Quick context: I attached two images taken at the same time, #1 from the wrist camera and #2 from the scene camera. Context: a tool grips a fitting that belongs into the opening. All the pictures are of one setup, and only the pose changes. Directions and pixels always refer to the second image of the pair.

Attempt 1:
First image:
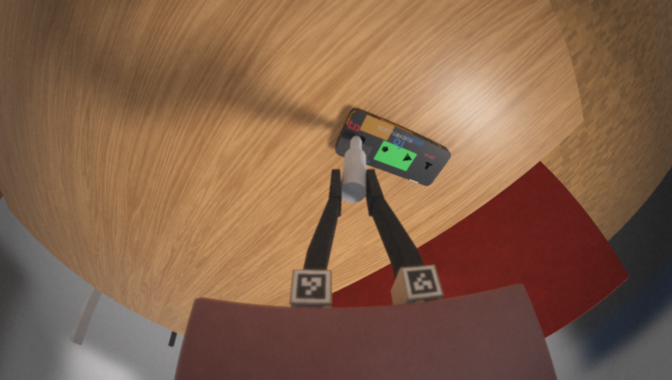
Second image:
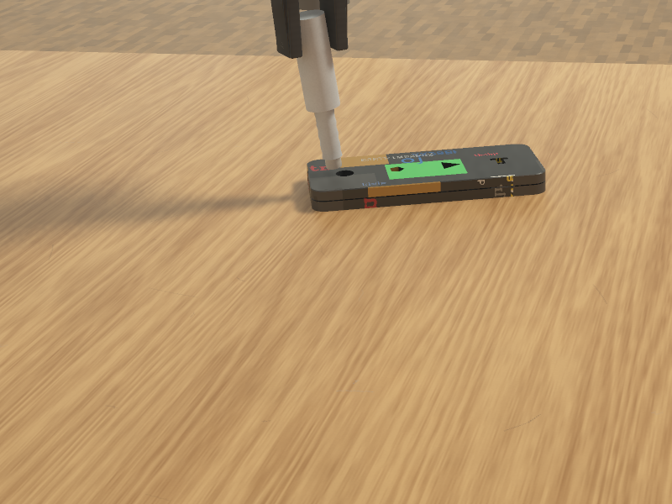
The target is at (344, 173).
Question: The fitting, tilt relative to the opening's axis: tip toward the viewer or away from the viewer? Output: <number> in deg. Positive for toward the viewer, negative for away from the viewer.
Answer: -2
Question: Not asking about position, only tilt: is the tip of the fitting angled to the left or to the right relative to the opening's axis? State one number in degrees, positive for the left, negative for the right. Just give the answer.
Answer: -6
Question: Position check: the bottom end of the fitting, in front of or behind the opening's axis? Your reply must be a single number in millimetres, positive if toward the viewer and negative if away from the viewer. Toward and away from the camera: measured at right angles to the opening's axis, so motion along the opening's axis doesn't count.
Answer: 0
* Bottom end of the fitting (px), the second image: (334, 166)

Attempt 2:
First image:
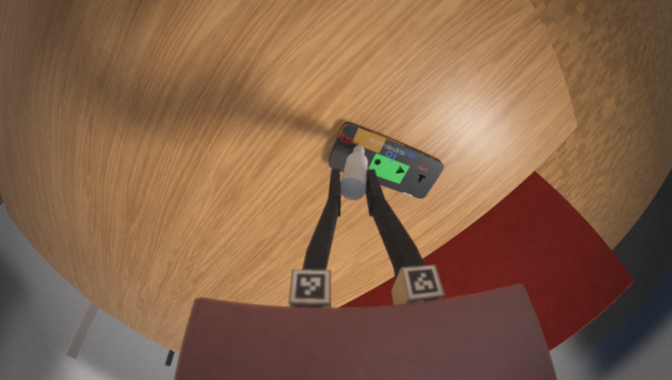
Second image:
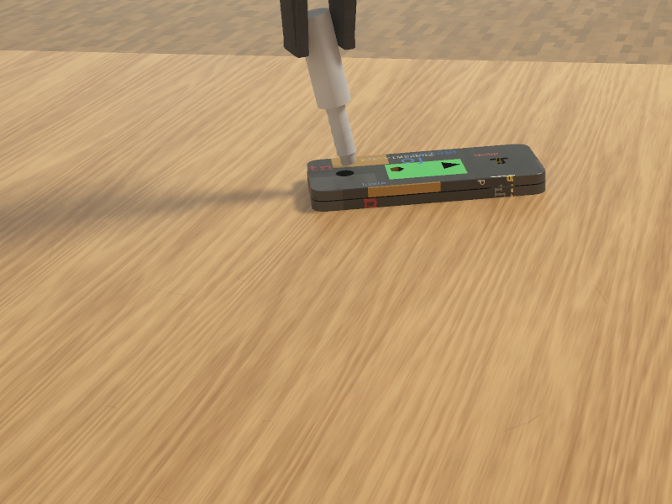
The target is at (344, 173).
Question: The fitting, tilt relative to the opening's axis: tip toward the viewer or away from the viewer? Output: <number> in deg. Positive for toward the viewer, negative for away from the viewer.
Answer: 0
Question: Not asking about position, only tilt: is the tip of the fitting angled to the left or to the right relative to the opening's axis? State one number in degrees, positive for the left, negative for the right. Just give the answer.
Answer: -10
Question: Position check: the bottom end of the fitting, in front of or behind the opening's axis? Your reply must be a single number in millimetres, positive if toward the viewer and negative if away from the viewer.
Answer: -7
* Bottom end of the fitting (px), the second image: (349, 162)

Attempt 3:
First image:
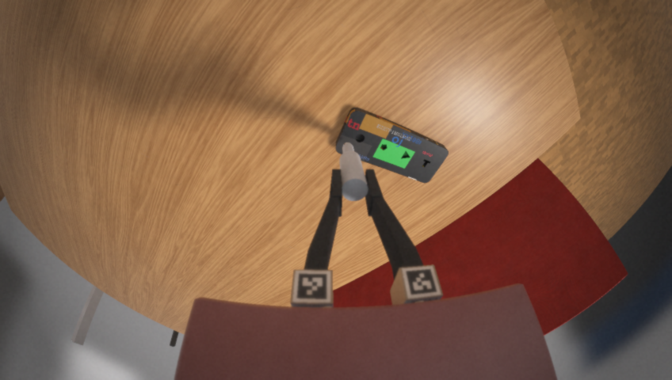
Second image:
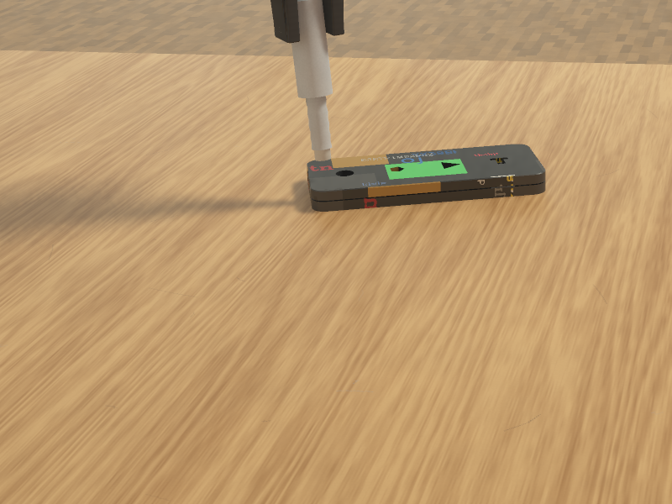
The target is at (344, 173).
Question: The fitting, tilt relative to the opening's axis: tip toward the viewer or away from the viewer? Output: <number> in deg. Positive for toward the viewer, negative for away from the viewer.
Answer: +7
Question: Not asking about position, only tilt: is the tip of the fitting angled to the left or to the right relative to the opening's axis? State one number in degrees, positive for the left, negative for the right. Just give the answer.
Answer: -3
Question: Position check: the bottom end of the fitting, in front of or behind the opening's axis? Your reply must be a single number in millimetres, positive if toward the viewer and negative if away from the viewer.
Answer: +8
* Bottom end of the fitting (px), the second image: (323, 159)

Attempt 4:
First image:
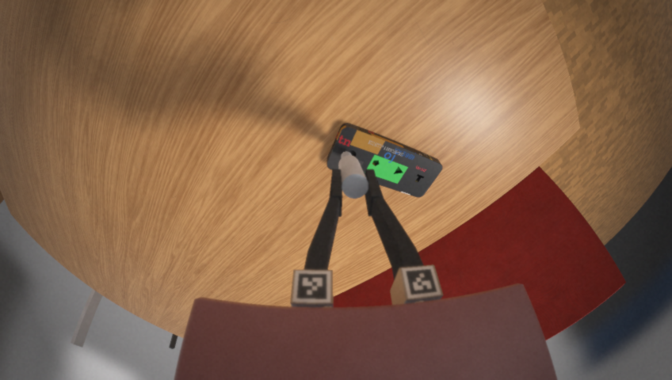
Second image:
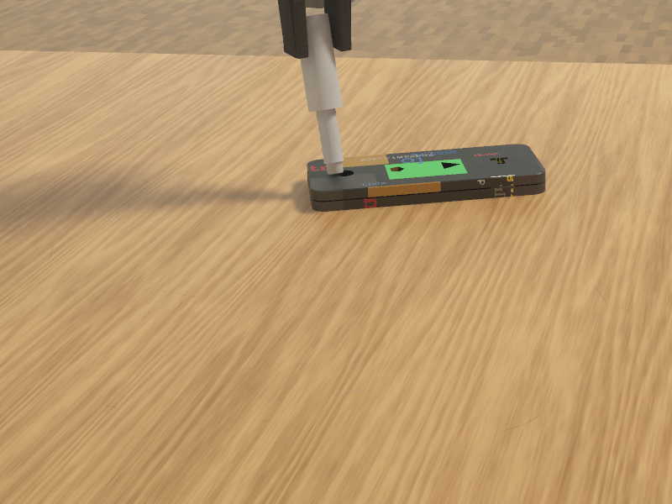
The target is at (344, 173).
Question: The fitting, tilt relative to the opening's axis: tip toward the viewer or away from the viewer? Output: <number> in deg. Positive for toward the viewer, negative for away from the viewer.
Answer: +15
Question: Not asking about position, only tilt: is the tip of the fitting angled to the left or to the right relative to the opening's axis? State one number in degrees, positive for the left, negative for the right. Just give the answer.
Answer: -5
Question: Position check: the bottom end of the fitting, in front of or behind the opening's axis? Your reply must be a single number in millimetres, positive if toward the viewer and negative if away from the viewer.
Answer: +2
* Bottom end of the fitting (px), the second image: (335, 173)

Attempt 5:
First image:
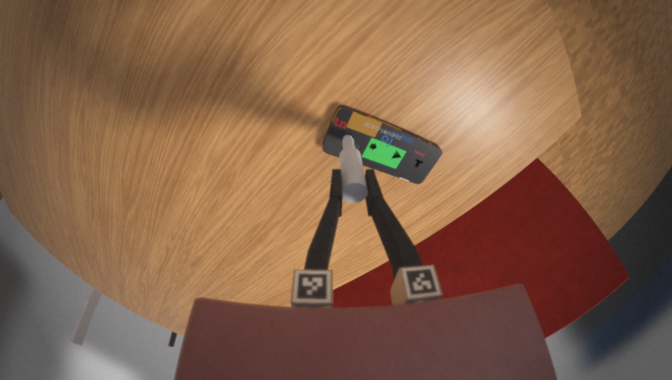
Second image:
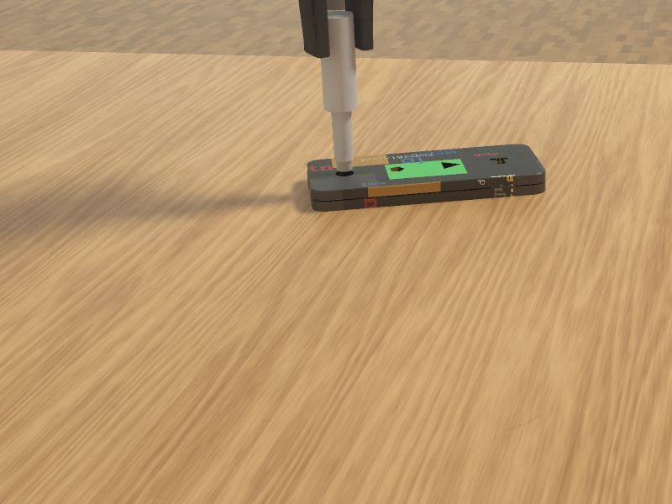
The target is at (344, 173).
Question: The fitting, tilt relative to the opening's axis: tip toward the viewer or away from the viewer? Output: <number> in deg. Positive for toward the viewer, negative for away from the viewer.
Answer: 0
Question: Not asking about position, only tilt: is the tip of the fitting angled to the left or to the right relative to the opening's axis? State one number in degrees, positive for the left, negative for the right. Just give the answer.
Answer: 0
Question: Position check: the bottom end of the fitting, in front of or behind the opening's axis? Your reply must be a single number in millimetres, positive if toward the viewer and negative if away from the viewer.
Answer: 0
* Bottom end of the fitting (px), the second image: (344, 169)

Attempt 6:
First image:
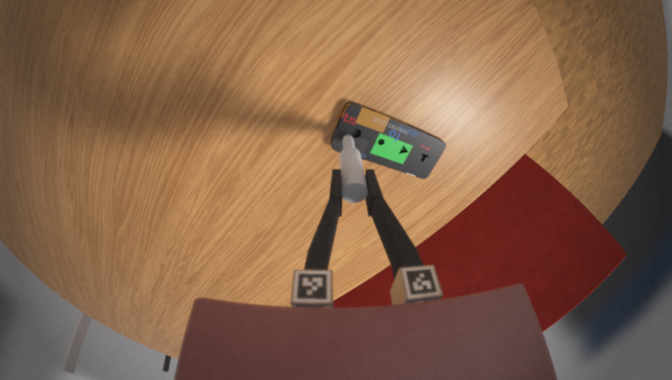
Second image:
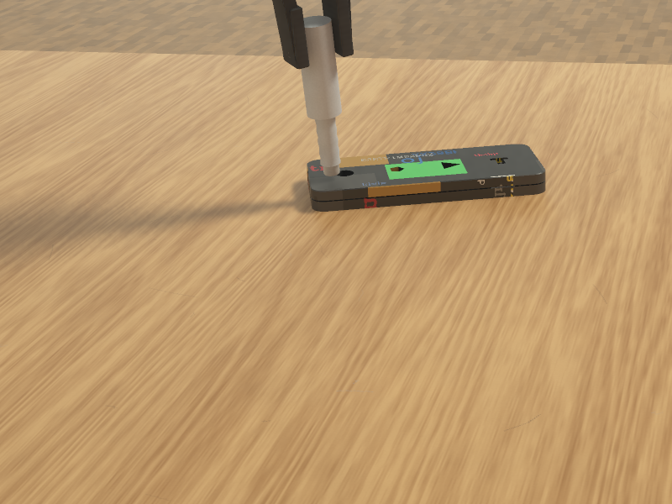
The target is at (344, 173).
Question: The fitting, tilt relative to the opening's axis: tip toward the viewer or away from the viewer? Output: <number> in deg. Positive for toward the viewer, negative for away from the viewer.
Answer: -5
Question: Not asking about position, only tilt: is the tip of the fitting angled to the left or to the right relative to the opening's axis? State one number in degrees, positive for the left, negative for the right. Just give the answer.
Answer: -3
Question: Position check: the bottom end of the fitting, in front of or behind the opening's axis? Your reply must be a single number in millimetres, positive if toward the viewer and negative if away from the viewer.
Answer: +7
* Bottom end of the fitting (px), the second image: (331, 172)
